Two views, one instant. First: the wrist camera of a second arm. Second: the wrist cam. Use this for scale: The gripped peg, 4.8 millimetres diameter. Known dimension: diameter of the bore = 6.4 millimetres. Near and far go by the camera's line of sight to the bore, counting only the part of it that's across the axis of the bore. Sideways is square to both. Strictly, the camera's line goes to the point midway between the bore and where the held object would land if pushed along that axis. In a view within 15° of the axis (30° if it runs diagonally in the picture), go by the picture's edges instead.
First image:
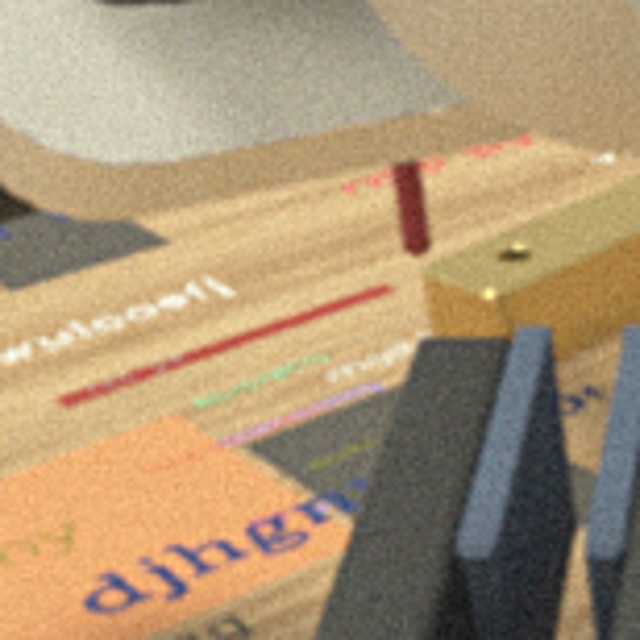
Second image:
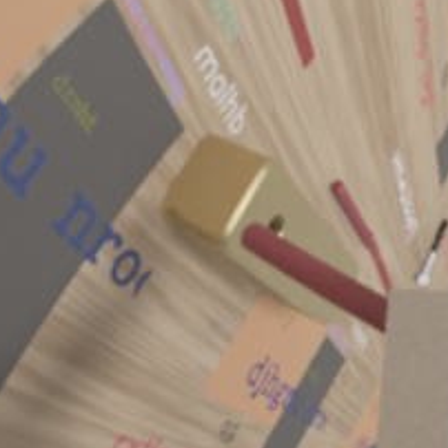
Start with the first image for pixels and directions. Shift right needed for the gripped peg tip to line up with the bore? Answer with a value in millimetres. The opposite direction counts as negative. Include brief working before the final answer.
Leading end at [418, 252], bore at [514, 254]
Gap along the axis ≈ 11.6 mm
Pushed straight in, it lands at [427, 315]
Its miss has a component of 93.6 px left
Scale that way ≈ 5.82 px/mm
Offset = 93.6 / 5.82 = 16.1 mm
Answer: 16.1
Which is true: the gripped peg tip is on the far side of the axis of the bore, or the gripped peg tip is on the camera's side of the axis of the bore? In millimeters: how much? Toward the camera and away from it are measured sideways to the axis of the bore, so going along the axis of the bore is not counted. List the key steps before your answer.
The first image: leading end at [418, 252], bore at [514, 254]
The second image: leading end at [248, 233], bore at [275, 229]
Let g be the gap along the axis, d the offset away from the first image's camera, and s the offset to the right in the first image
s ≈ -16.1 mm
In the first image it looks 2.1 mm out along the axis: 0.93 g + 0.38 d + 0.01 s = 2.1
In the second image it looks 2.5 mm across the axis (down is positive): -0.65 d + 0.76 s = 2.5
Solving: g = 11.7 mm, d = -22.7 mm
Answer: 22.7 mm to the camera's side
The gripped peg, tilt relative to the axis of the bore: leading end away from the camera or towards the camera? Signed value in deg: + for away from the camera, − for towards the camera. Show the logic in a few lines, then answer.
Leading end at [418, 252]
10 mm back along its center line: [410, 198]
If it were straight, that would be at [409, 195]
The difference has a component of 2.4 px towards the camera
At about 2.13 px/mm, that's 2.4 / 2.13 = 1.1 mm
Its back end leans asin(1.1 / 10) = 6° that way, so its leading end points away from the camera
Answer: 6
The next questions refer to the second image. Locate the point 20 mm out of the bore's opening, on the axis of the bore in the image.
[355, 266]
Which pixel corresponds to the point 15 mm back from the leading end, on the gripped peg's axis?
[319, 277]
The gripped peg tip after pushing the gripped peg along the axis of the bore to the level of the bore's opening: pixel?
[197, 207]
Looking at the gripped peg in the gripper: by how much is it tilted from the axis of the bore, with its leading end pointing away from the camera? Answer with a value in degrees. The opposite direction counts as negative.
4
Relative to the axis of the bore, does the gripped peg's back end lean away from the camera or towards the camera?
Towards
